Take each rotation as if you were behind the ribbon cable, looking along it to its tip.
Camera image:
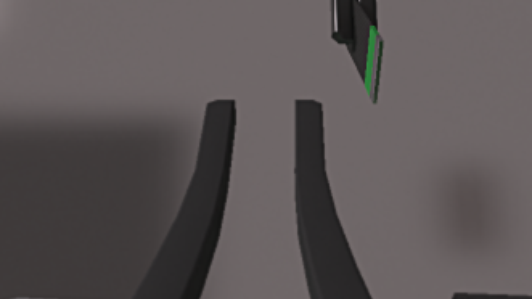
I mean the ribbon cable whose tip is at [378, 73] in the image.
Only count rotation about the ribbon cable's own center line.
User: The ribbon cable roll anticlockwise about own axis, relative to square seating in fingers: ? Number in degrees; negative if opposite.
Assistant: -4
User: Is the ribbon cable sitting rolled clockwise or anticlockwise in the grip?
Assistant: clockwise
